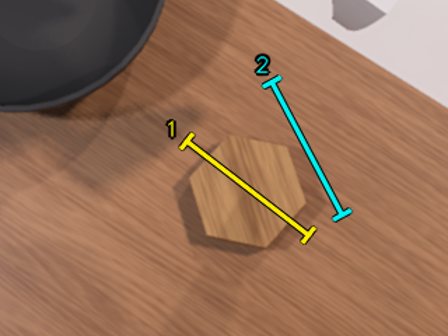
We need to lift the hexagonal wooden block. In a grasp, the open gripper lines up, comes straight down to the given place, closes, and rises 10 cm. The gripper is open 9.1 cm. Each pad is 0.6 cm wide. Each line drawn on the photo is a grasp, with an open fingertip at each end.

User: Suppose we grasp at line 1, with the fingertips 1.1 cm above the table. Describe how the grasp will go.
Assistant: It's held firmly, and lifts cleanly.
